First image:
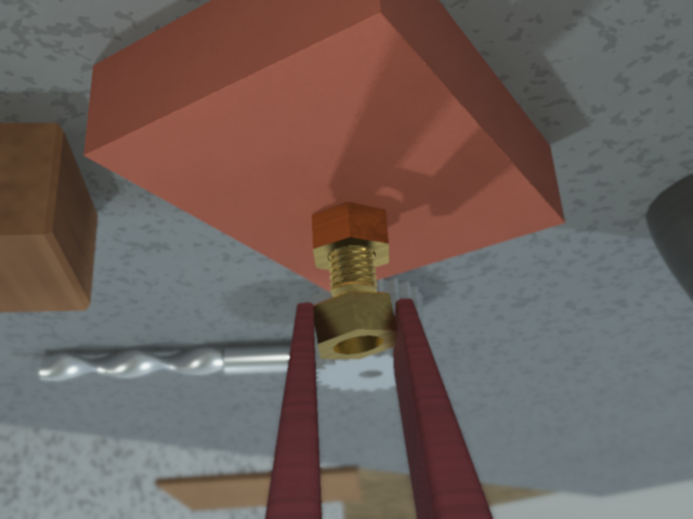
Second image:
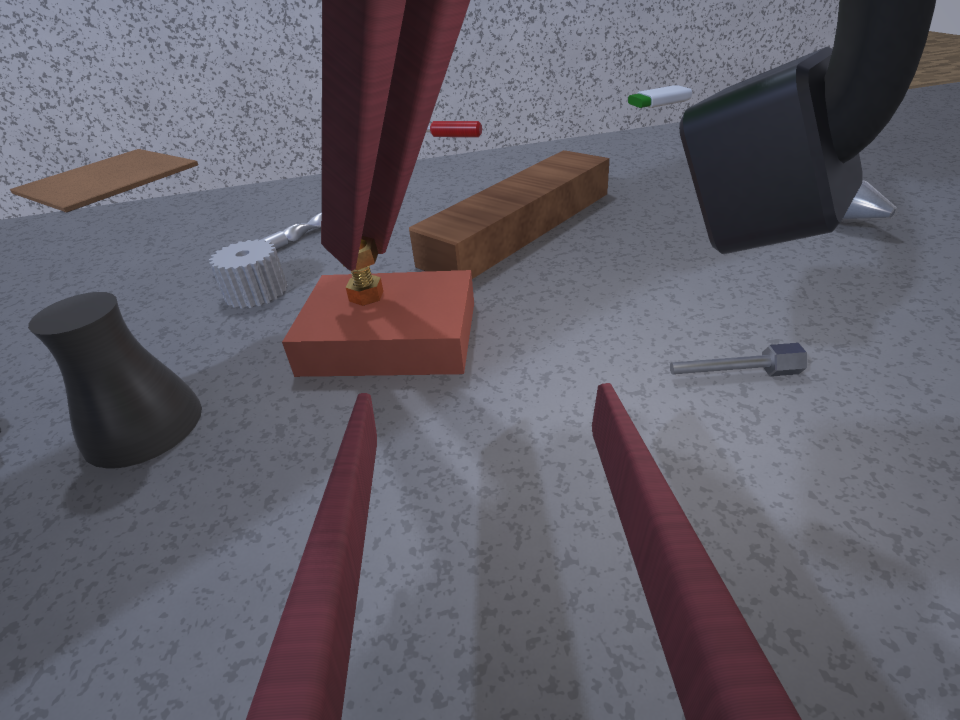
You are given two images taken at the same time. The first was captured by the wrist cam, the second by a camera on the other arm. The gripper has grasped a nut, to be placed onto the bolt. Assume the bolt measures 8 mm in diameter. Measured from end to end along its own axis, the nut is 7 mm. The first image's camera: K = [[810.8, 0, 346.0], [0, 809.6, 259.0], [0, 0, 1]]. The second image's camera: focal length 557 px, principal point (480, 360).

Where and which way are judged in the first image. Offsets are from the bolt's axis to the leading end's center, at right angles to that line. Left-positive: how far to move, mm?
-0.6 mm
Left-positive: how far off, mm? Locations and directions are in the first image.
0.6 mm
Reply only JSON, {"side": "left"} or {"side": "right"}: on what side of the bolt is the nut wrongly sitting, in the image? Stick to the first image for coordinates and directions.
{"side": "left"}
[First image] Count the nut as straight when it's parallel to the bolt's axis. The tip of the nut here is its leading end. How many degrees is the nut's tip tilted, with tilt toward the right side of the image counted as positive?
-6°
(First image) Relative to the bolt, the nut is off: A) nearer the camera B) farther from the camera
A
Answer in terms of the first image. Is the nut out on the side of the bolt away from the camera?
No
